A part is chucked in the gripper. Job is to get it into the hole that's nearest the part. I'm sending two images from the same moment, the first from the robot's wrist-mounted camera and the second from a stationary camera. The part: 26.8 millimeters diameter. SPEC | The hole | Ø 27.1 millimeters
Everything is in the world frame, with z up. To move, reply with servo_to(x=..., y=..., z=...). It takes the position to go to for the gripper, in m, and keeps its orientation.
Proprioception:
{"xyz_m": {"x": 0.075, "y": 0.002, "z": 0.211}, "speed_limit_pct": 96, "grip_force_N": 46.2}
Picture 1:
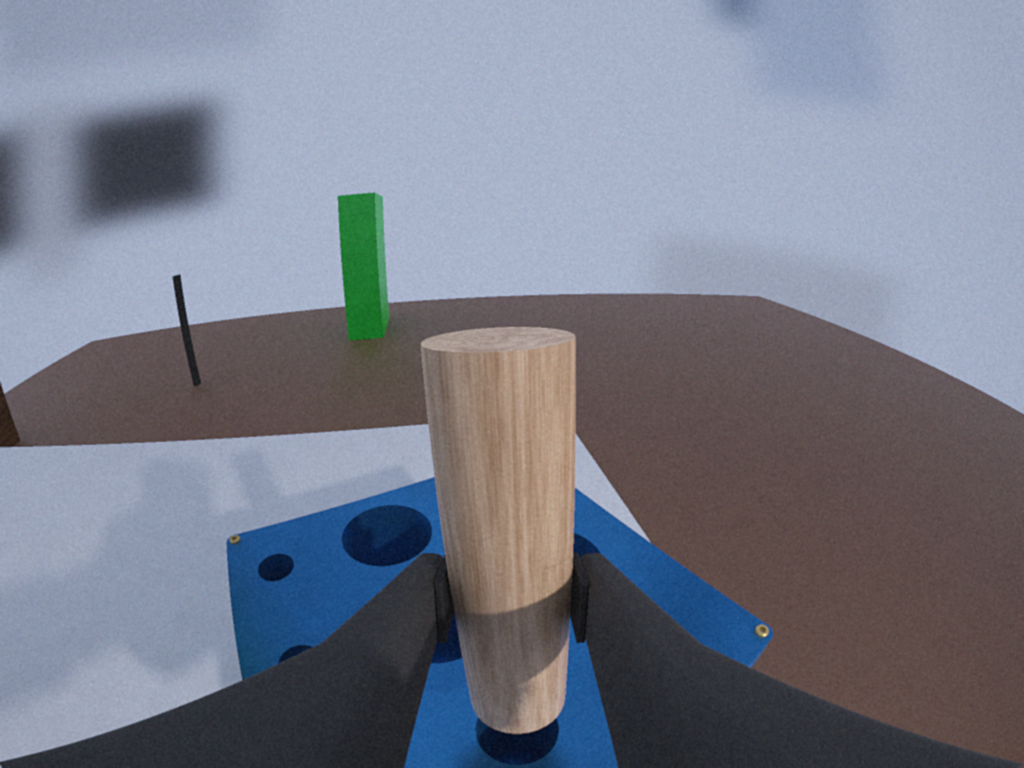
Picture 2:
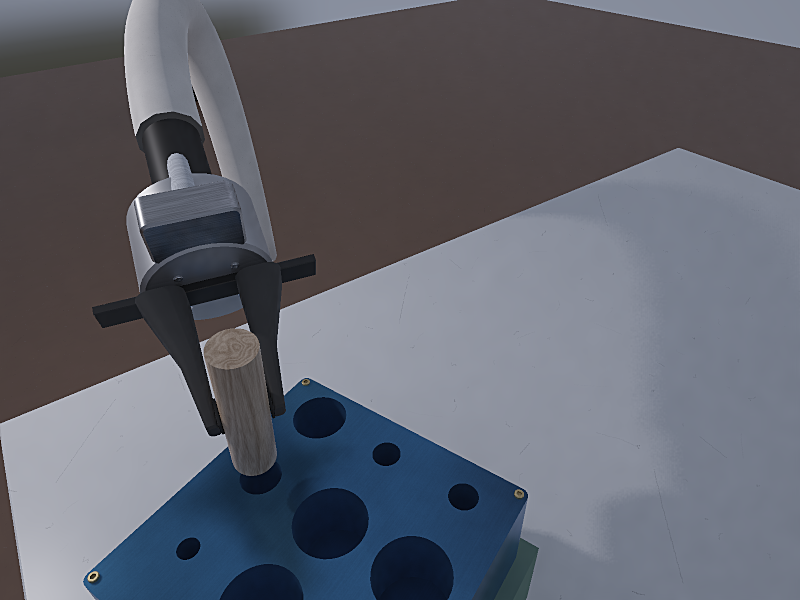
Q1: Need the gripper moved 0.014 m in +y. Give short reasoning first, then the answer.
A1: Now at {"x": 0.075, "y": 0.002, "z": 0.211}
Move by {"x": 0.000, "y": 0.014, "z": 0.000}
x: 0.075 + 0.000 = 0.075
y: 0.002 + 0.014 = 0.016
z: 0.211 + 0.000 = 0.211
=> servo_to(x=0.075, y=0.016, z=0.211)
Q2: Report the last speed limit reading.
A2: 96%
